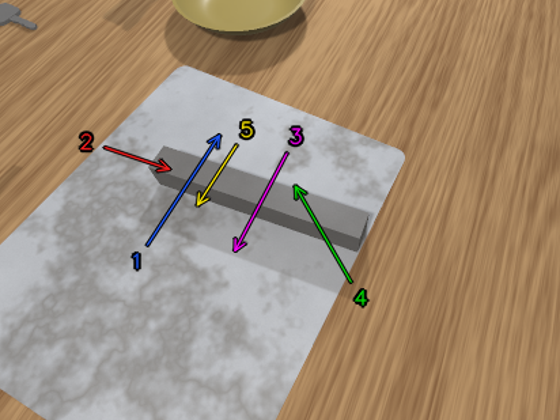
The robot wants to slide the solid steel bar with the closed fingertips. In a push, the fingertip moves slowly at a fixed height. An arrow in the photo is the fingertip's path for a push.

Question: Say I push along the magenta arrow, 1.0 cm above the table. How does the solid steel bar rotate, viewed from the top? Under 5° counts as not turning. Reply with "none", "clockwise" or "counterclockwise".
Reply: clockwise
